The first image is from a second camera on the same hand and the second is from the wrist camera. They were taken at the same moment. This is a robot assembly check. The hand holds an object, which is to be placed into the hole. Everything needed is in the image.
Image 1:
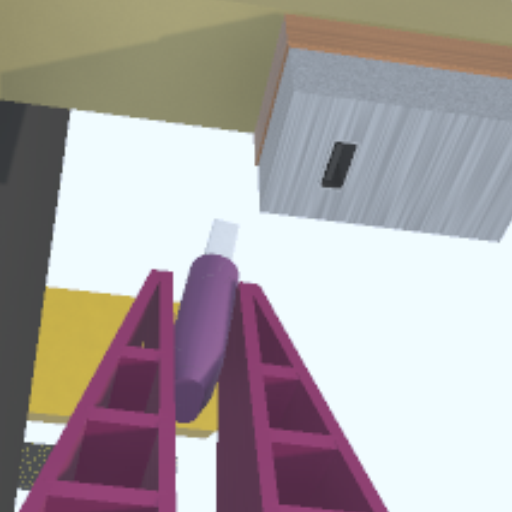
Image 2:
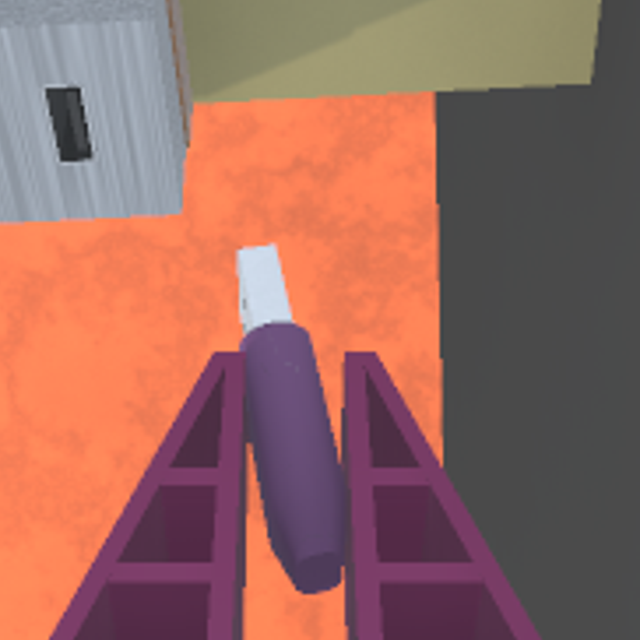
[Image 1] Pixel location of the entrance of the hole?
[338, 165]
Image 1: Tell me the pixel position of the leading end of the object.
[219, 247]
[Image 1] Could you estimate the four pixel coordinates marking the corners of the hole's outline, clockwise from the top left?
[335, 141], [357, 144], [341, 189], [319, 186]
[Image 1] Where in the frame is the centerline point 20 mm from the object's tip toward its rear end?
[203, 317]
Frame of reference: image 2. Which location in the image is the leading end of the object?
[256, 277]
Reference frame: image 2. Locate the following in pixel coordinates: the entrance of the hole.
[69, 124]
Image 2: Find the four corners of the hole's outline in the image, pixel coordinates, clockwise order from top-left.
[44, 87], [79, 86], [94, 160], [60, 161]
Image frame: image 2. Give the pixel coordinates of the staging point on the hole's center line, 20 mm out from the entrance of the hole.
[52, 220]
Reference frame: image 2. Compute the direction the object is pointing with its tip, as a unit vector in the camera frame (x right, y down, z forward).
[-0.18, -0.78, 0.59]
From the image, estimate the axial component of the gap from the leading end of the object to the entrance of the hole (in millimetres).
30.0
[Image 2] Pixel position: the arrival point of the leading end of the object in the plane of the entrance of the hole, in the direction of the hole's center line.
[258, 127]
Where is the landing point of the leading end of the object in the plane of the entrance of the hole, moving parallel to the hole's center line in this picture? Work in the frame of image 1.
[219, 142]
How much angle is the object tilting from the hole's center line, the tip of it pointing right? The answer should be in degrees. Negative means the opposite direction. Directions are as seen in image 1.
6
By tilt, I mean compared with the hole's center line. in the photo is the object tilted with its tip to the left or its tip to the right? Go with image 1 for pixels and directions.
right
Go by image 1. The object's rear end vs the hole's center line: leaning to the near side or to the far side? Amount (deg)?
11° to the near side
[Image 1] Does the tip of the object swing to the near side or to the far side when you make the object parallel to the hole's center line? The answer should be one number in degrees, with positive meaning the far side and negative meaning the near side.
-11
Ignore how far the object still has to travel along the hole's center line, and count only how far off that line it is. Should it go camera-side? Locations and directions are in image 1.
No.
